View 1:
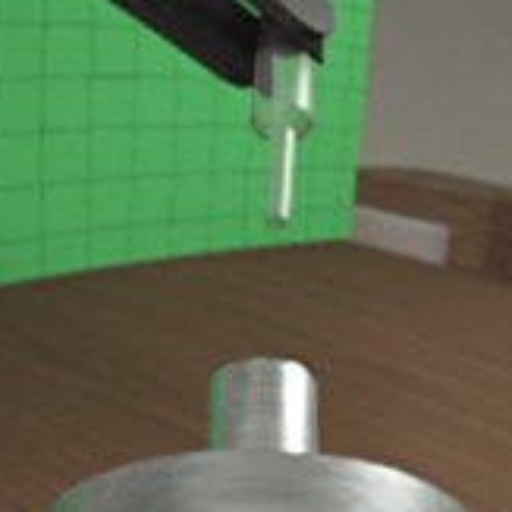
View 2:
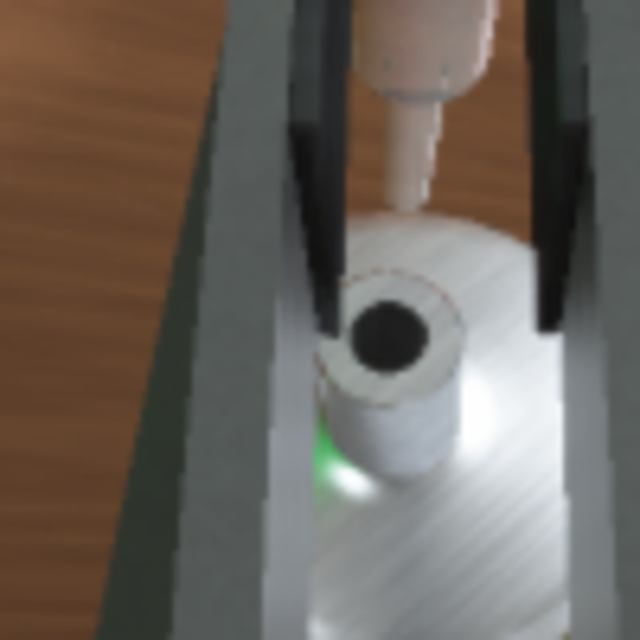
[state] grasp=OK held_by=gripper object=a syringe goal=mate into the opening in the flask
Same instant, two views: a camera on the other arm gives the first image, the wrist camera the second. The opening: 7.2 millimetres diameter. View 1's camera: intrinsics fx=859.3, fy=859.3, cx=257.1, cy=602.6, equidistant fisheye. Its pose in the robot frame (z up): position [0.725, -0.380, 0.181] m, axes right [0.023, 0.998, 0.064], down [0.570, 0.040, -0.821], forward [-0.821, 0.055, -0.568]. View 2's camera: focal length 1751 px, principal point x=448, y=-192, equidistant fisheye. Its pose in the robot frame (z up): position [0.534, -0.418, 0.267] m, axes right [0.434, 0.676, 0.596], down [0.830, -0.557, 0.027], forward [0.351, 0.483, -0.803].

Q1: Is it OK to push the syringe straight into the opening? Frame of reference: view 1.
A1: No. Swing the syringe's tail end 3 degrees away from the viewer, pivoting on its tip. Move the syringe 2 mm to the left and 1 mm away from the viewer. Then guide it straight in.
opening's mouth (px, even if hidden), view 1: x=262, y=388
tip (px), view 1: x=276, y=222
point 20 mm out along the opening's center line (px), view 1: x=264, y=268
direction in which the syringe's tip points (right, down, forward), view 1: [-0.05, 0.96, -0.27]
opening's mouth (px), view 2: x=388, y=337
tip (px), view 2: x=404, y=191
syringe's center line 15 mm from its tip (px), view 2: x=413, y=92
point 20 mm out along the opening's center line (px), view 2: x=380, y=237
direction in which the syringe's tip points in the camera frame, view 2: [-0.06, 0.64, 0.77]
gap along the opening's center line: 28 mm
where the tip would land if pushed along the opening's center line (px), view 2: x=411, y=336
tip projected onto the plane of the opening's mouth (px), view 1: x=275, y=382
